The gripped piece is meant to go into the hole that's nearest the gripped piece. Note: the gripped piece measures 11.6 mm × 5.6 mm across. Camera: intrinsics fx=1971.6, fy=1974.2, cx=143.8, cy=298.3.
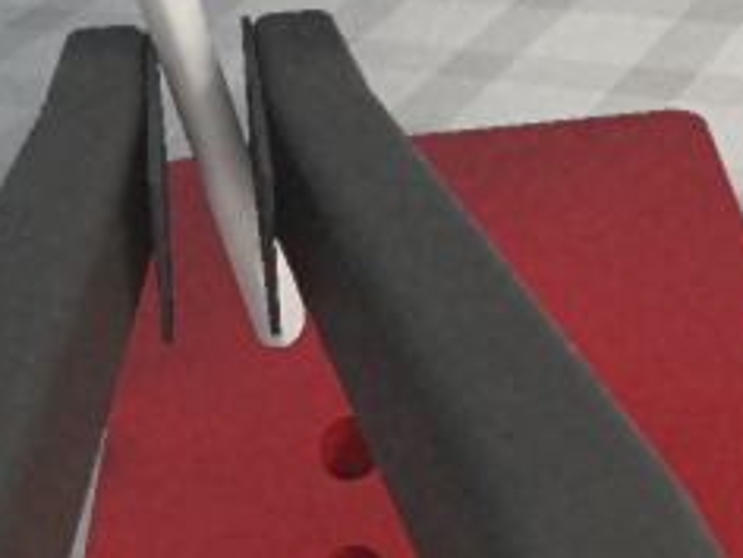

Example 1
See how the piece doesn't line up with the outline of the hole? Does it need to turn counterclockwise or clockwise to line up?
clockwise
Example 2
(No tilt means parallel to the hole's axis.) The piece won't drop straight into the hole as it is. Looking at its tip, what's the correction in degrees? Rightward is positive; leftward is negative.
-10°
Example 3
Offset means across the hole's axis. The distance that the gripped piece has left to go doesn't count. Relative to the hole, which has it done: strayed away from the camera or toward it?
toward
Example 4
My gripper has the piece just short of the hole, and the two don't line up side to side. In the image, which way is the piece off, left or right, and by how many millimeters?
Left, 6.0 mm
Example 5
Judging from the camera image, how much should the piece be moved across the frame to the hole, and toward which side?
6.0 mm toward the right
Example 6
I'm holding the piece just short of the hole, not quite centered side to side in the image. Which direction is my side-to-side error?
Leftward.
